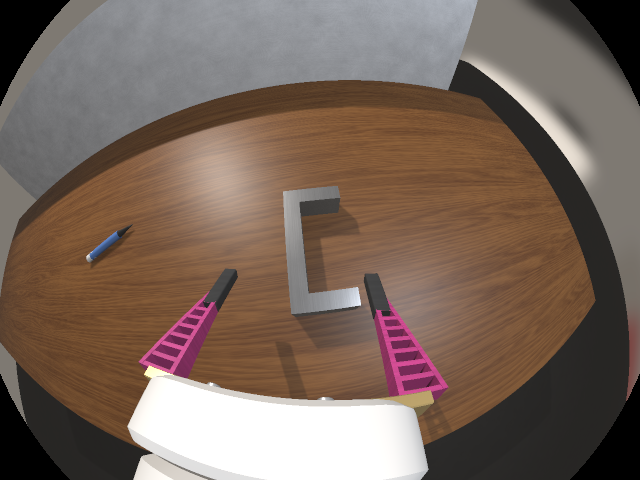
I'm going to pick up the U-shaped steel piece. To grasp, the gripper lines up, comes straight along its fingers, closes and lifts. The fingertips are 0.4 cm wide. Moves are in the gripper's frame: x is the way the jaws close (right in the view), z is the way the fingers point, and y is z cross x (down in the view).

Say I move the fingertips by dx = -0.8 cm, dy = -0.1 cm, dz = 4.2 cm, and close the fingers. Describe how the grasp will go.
It's held firmly, and lifts cleanly.

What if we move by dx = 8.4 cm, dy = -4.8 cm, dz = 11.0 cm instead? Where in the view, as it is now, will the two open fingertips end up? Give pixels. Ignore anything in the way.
(347, 178) and (422, 183)

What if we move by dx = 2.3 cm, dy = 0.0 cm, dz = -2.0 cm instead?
(262, 293) and (405, 295)

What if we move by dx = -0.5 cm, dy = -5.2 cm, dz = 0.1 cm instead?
(218, 200) and (363, 200)

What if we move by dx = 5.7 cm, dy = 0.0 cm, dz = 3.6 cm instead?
(320, 251) and (420, 252)
